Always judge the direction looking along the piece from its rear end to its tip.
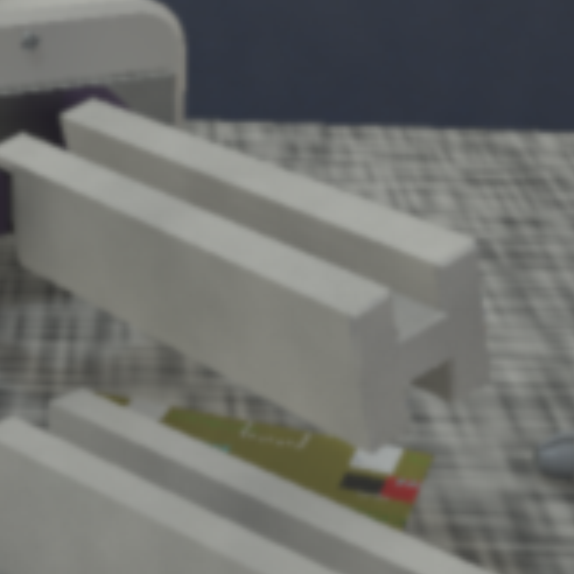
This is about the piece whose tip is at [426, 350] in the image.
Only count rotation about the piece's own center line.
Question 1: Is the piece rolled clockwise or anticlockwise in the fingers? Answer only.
Clockwise
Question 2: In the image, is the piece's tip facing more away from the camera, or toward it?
Toward
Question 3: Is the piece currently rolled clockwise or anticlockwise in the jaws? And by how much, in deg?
16° clockwise
